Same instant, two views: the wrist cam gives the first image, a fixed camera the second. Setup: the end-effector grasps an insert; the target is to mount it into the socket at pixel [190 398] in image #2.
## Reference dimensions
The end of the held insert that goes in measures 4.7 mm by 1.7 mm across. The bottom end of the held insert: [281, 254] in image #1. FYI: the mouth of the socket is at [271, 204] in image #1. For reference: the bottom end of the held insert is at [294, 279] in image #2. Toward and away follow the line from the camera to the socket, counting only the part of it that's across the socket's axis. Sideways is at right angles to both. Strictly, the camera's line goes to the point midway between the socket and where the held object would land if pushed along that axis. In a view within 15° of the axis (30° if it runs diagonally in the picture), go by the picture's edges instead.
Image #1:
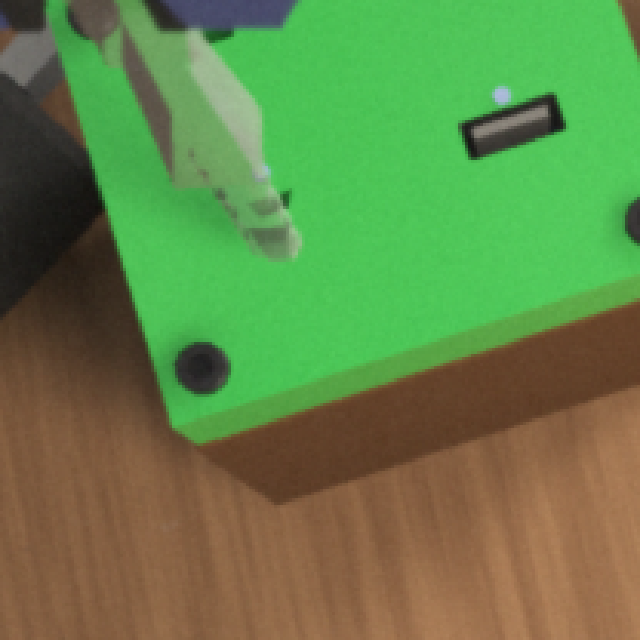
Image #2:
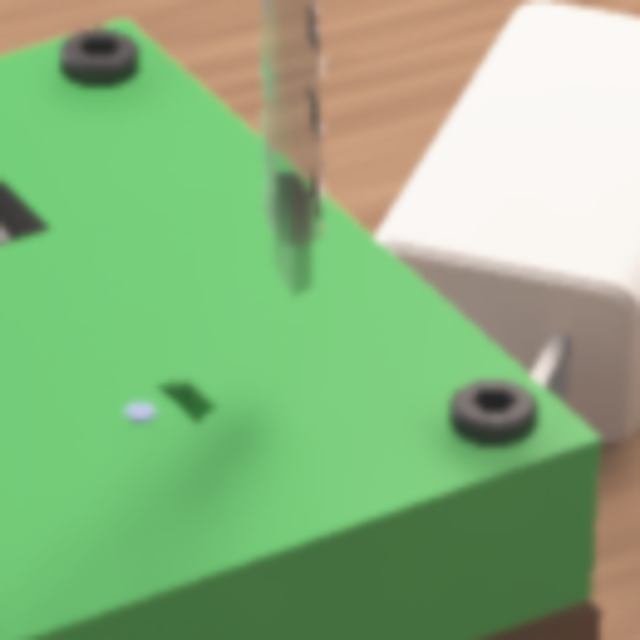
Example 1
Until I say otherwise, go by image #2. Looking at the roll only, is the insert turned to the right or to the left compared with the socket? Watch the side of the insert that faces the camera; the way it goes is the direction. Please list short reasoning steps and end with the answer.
Across its tip, its midline runs from [283, 281] to [306, 277]
Matched to the socket, that would run from [284, 283] to [305, 275]
So it's rolled about 15° to the left
Final answer: Left
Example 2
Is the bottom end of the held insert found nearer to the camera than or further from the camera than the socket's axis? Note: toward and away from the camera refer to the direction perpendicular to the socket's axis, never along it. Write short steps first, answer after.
Image #2: tip at [294, 279], socket at [190, 398]
Image #1: tip at [281, 254], socket at [271, 204]
Let g be the gap along the axis, d the offset away from image #2's camera, and s the offset to the right in image #2
s ≈ 7.4 mm
In image #2 it looks 8.4 mm out along the axis: 0.83 g + 0.56 d - 0.01 s = 8.4
In image #1 it looks -5.5 mm out along the axis: 0.33 g - 0.65 d - 0.69 s = -5.5
Solving: g = 7.3 mm, d = 4.3 mm
Final answer: Further
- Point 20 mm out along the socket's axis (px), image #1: [240, 152]
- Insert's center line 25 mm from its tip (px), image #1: [240, 184]
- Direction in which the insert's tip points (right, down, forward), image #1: [0.00, 0.20, 0.98]
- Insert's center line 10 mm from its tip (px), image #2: [292, 160]
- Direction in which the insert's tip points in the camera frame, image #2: [0.03, 0.78, 0.63]
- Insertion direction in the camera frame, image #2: [0.01, 0.79, 0.62]
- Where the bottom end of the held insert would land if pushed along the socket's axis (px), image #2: [294, 364]
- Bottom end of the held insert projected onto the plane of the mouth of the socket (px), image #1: [292, 270]
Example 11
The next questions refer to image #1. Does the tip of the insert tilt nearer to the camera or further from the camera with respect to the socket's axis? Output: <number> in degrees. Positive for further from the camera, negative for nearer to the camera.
-1
